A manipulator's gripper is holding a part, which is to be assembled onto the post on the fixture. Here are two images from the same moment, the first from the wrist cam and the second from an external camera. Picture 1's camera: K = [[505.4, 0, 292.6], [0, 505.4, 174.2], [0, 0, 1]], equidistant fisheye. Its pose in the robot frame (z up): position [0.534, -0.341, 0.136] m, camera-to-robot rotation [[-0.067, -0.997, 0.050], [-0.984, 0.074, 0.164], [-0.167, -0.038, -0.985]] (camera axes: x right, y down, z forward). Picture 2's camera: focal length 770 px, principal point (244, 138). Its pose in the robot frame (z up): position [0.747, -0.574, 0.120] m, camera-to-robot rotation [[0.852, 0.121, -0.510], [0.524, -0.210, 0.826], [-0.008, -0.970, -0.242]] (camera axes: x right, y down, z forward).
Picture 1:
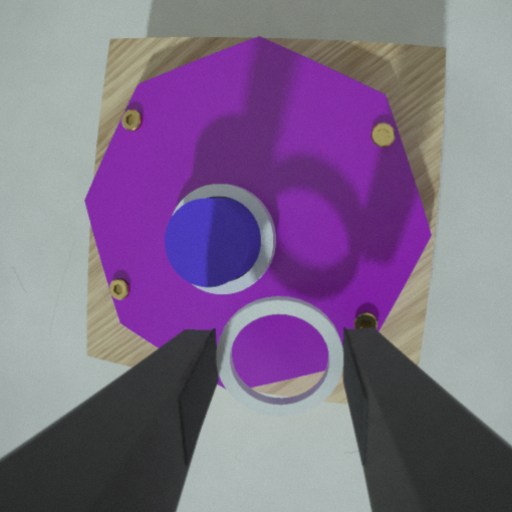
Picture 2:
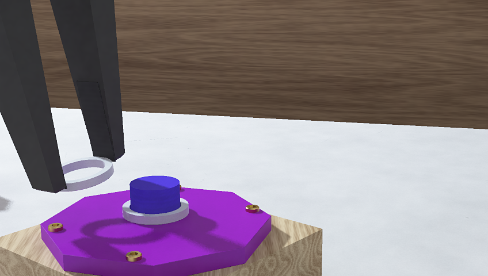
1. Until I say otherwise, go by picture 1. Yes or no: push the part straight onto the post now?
No. Swing the part's rear end 9 degrees left and 3 degrees toward the top of the picture, pivoting on its leading end. Shift the part 20.7 mm left and 28.5 mm toward the top of the picture. Then push it straight on.
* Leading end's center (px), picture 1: (280, 355)
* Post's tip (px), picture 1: (205, 243)
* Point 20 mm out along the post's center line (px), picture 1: (176, 251)
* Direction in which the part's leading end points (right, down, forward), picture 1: [0.00, -0.01, 1.00]
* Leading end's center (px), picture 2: (81, 177)
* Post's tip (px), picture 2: (154, 182)
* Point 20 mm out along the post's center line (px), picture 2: (153, 142)
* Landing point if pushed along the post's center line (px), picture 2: (81, 183)
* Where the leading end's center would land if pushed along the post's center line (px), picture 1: (282, 351)

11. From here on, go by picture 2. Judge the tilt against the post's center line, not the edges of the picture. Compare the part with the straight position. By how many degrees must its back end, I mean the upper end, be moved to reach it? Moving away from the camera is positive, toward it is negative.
+4°

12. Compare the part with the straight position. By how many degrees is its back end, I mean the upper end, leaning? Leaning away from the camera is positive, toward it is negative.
-4°
